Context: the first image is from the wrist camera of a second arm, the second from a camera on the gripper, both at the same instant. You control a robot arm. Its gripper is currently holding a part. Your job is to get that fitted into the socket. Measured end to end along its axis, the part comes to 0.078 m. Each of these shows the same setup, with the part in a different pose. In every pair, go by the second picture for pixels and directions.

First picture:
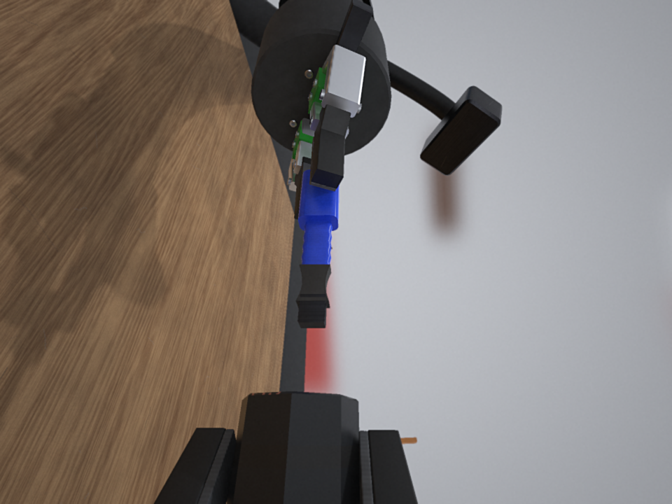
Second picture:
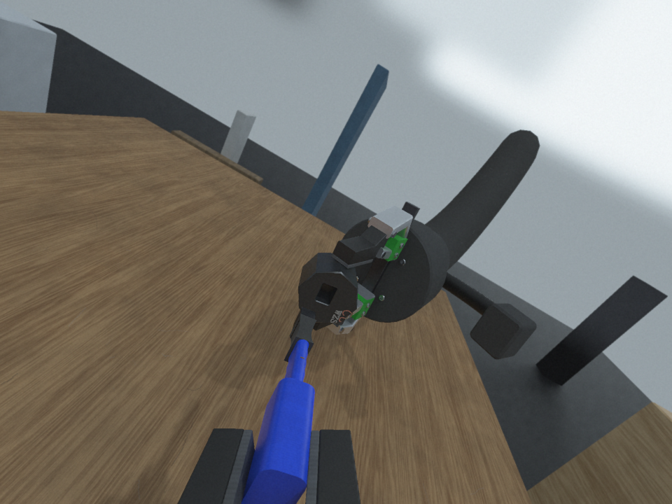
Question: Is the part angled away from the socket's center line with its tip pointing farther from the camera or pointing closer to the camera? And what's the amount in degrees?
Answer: farther, 1°
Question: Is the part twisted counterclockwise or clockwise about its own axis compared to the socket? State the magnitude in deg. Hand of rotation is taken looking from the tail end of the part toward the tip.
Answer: clockwise, 2°
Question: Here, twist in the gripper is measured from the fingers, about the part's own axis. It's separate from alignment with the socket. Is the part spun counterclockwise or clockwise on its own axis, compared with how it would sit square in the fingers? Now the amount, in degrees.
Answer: clockwise, 24°
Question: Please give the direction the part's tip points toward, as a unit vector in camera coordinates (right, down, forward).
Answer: [0.01, -0.37, 0.93]

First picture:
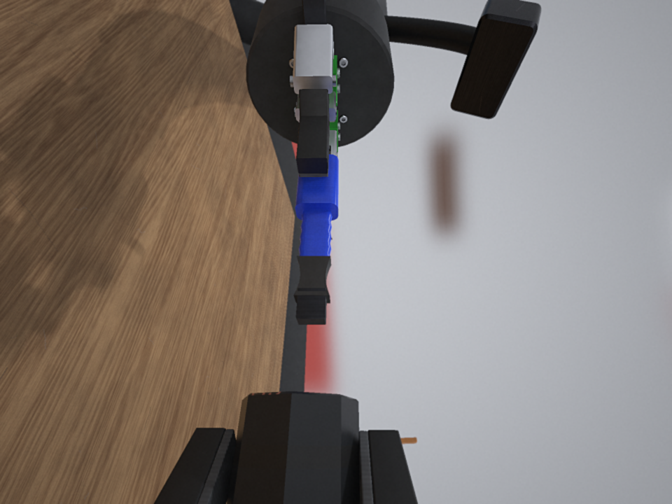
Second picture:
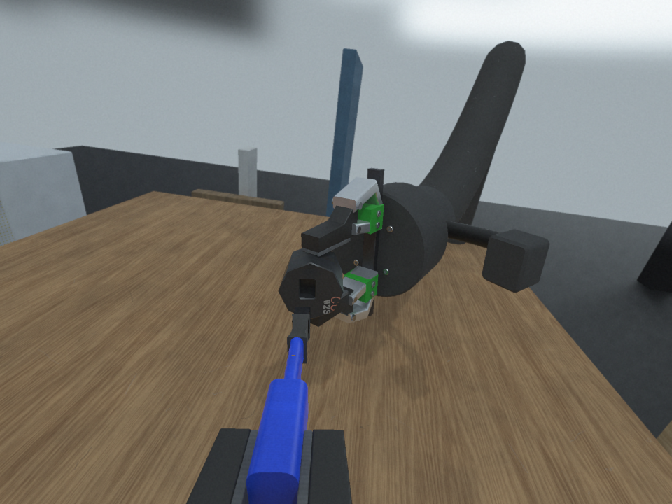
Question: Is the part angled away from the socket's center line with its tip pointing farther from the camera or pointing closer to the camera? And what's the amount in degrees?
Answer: 0°
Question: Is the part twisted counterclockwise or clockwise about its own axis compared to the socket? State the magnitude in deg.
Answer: 0°
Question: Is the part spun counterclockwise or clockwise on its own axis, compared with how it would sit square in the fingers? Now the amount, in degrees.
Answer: 0°
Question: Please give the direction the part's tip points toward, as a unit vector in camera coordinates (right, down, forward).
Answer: [0.00, -0.39, 0.92]

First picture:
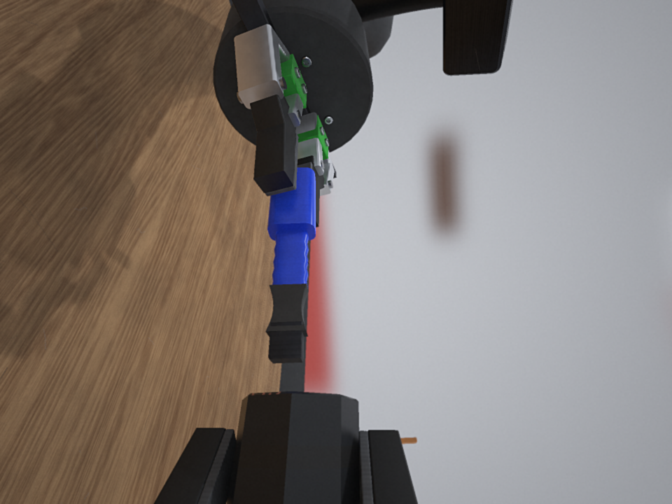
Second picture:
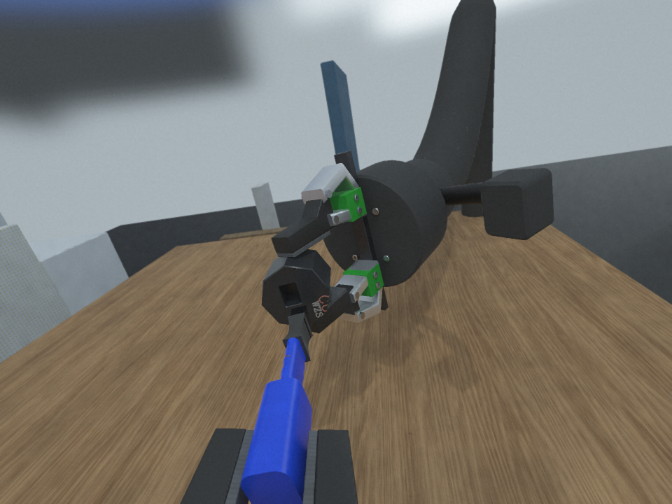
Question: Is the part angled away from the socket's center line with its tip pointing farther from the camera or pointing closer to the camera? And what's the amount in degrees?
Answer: closer, 2°
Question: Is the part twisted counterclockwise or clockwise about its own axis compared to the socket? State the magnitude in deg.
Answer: 0°
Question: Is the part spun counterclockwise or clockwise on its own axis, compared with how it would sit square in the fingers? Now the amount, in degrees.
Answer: counterclockwise, 17°
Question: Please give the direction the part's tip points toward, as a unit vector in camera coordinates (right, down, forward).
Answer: [-0.01, -0.39, 0.92]

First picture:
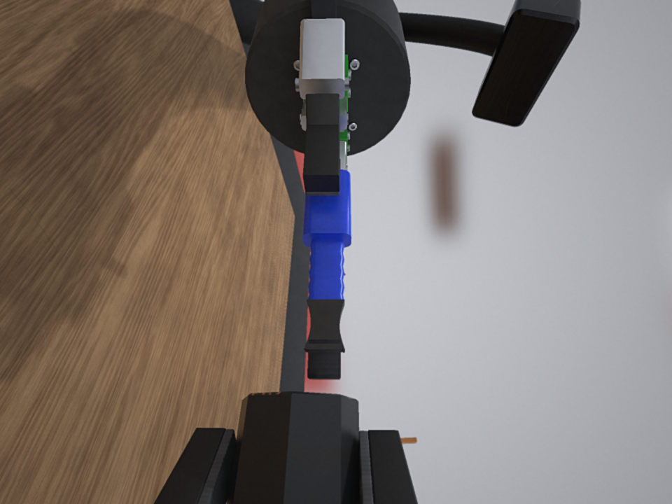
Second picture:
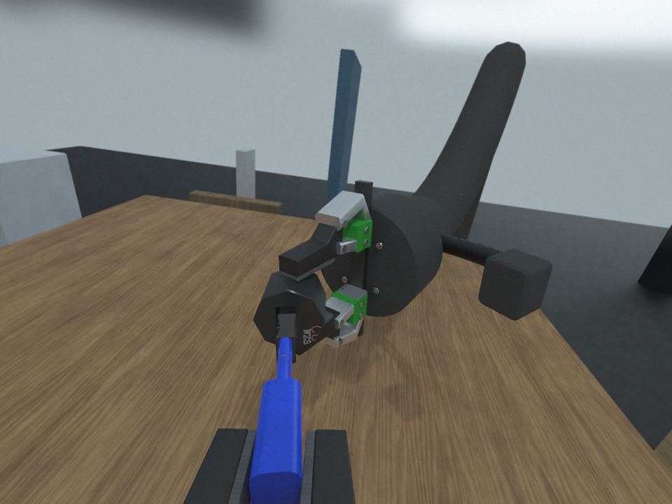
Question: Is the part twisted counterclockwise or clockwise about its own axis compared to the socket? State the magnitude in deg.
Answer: 0°
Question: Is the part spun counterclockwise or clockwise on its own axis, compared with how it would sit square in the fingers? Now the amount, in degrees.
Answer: 0°
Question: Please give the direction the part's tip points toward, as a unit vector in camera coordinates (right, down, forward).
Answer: [-0.10, -0.39, 0.92]

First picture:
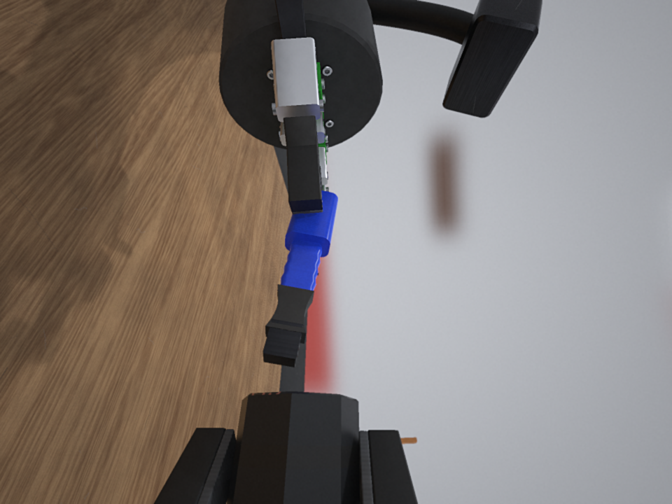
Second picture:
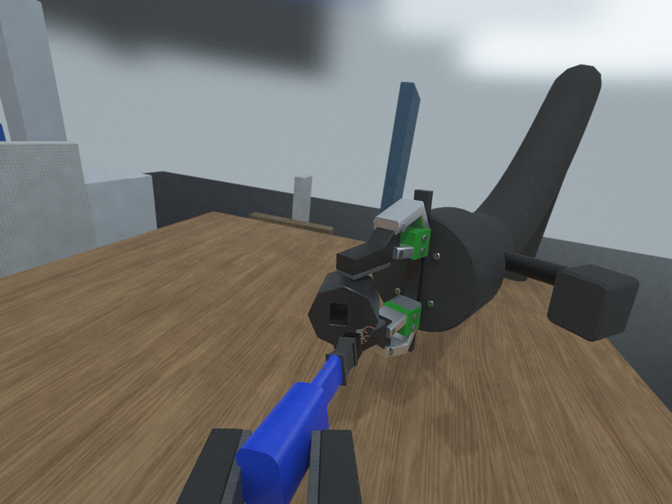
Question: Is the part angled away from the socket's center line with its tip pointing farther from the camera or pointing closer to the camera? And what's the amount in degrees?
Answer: farther, 4°
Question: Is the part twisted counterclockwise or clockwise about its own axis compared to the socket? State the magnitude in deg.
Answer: counterclockwise, 9°
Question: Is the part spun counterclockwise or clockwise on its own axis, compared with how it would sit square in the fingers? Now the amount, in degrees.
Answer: counterclockwise, 7°
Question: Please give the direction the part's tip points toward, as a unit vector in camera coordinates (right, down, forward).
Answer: [0.35, -0.18, 0.92]
